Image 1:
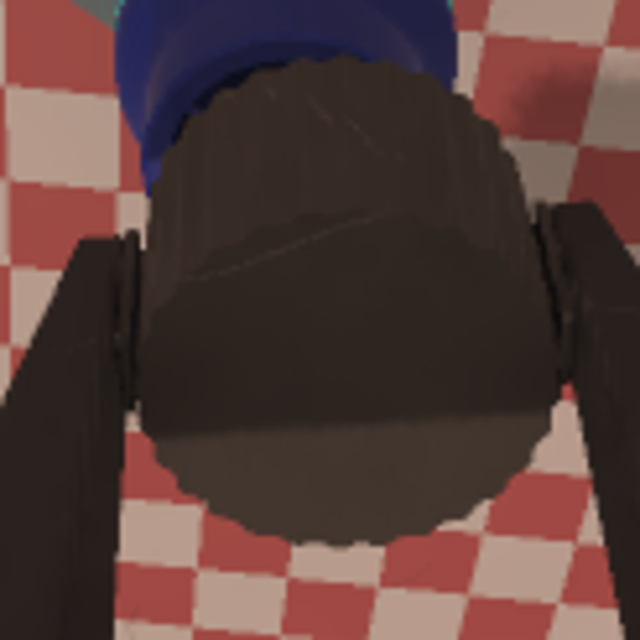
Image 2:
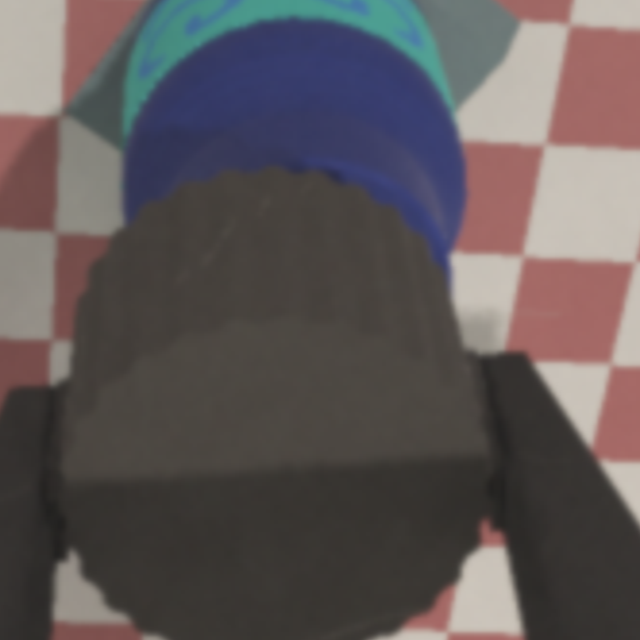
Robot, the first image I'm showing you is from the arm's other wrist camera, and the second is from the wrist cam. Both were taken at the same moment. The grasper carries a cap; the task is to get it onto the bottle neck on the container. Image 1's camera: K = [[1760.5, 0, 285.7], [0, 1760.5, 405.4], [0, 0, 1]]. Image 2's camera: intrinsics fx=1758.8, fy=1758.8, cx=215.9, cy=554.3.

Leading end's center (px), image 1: (336, 226)
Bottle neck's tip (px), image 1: (289, 169)
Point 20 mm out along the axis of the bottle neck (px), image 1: (293, 302)
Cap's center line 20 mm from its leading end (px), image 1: (346, 371)
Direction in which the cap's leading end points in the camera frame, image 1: [-0.01, -0.62, 0.78]
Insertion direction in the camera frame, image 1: [-0.01, -0.62, 0.78]
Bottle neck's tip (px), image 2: (304, 298)
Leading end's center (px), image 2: (264, 342)
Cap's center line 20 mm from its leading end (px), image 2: (274, 485)
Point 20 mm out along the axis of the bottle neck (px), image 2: (318, 429)
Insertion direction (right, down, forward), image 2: [-0.01, -0.62, 0.78]
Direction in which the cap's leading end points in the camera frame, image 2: [-0.01, -0.62, 0.78]
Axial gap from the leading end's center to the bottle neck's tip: 8.1 mm
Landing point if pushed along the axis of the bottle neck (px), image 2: (260, 292)
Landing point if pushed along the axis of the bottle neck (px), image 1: (333, 176)

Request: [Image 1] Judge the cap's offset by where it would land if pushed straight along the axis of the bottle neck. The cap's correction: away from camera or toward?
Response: Toward the camera.

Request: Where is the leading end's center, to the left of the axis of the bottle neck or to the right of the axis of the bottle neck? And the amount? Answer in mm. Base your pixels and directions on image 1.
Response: Right, 3.8 mm

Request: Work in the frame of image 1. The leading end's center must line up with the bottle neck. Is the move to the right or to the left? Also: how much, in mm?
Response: Left, 3.8 mm

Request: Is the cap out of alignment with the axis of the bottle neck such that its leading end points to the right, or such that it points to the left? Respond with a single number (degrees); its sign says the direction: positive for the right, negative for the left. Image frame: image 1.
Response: 0.0
